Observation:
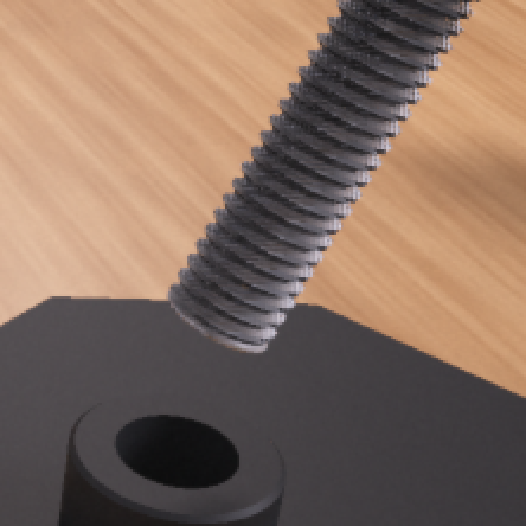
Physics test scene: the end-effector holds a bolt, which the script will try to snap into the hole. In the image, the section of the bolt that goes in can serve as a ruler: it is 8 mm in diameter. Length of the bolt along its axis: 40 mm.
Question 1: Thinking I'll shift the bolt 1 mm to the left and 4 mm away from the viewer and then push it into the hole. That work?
Not yet. That move goes the wrong way. Swing the bolt's top 20 degrees to the left and 11 degrees toward the viewer, pivoting on its tip. Shift the bolt 1 mm to the left and 4 mm toward the viewer. Then push it straight in.
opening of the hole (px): [177, 450]
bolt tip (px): [215, 322]
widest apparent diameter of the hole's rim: 126 px
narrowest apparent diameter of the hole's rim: 71 px
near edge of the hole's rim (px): [171, 486]
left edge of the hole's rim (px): [115, 439]
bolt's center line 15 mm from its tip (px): [324, 141]
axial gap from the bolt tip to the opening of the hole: 9 mm
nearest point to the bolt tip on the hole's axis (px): [193, 346]
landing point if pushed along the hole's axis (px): [198, 425]
